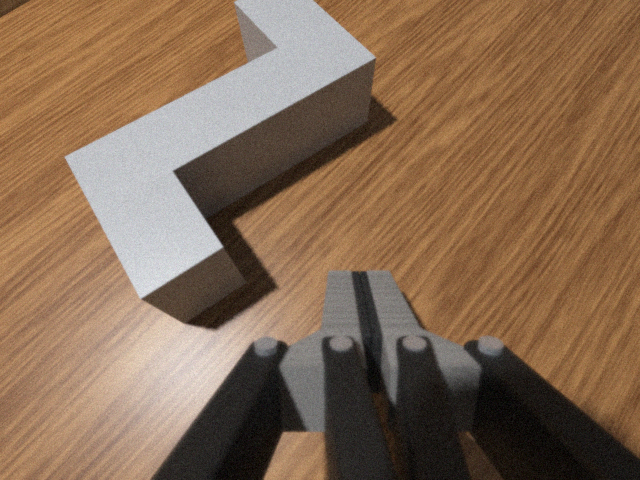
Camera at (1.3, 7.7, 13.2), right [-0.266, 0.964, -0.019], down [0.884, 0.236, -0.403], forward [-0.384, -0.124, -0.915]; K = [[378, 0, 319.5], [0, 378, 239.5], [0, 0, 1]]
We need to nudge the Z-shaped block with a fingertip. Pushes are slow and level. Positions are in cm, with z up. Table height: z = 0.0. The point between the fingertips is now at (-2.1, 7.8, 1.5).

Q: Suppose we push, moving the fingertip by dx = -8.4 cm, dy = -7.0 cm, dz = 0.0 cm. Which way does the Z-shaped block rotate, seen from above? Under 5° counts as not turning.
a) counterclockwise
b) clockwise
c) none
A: a

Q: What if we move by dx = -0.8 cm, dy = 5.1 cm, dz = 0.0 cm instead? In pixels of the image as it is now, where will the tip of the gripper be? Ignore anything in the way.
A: (526, 312)
